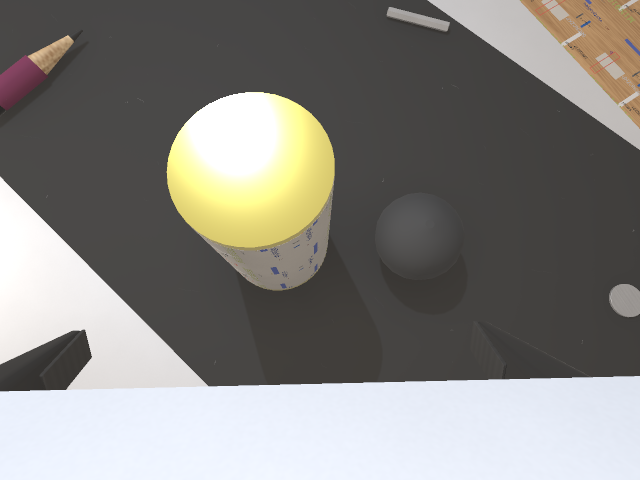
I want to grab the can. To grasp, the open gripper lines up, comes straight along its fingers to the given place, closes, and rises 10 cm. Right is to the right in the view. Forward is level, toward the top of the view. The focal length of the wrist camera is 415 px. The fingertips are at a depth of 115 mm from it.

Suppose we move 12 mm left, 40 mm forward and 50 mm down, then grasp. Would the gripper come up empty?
Yes

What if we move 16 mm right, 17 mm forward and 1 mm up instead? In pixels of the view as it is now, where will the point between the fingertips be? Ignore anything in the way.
(339, 276)

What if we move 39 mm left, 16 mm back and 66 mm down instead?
(202, 381)
